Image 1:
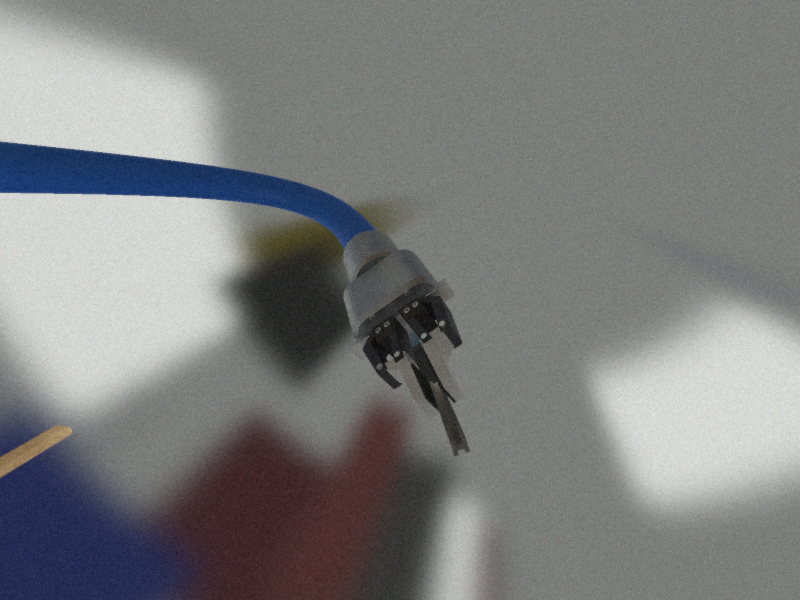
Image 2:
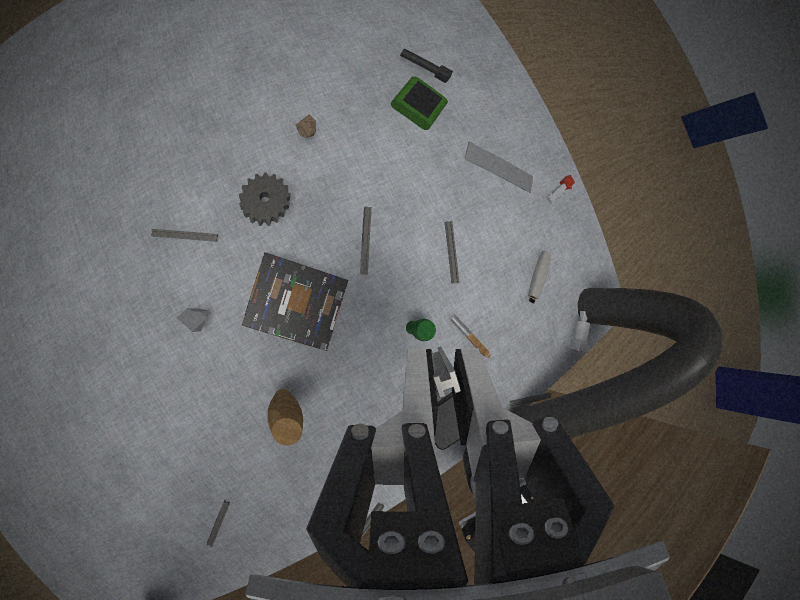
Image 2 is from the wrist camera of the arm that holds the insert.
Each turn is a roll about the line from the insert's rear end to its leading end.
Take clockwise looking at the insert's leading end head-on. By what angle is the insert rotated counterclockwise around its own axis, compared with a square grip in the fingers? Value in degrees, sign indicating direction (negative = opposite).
-18
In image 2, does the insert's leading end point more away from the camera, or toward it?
Away
